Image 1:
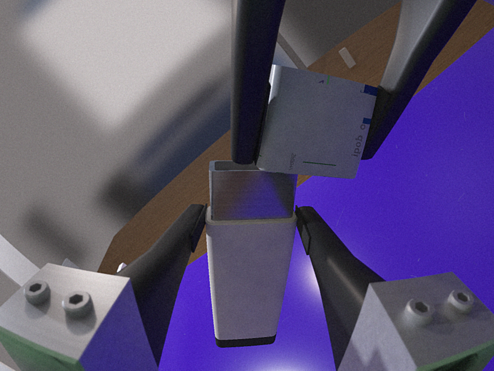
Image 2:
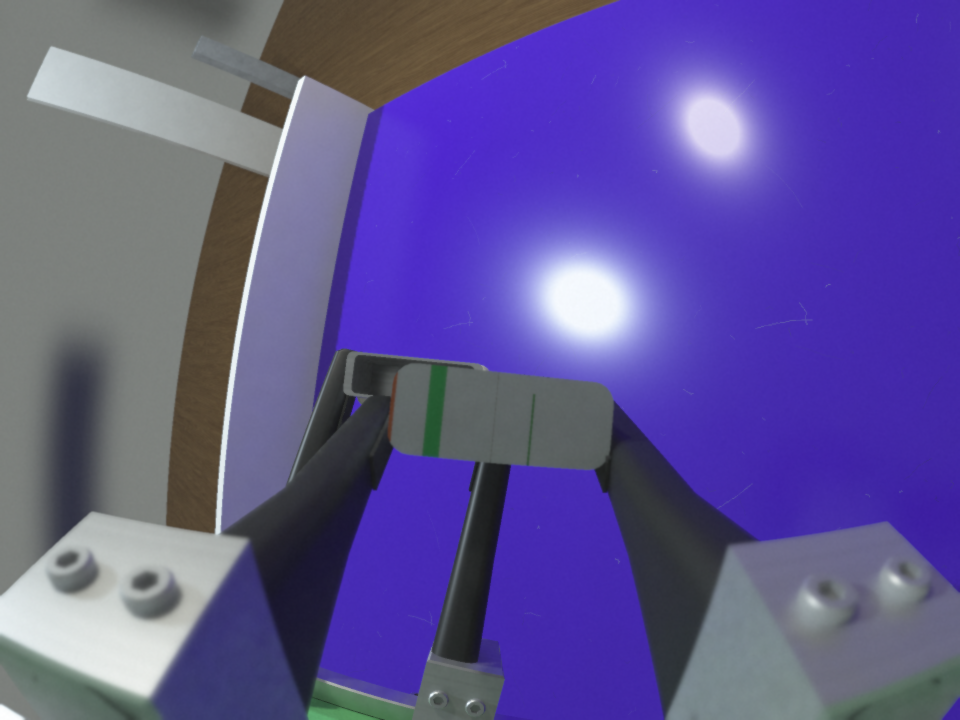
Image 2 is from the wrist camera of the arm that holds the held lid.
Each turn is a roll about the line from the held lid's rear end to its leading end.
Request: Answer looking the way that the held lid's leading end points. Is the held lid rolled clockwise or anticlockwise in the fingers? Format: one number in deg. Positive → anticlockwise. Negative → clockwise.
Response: -5
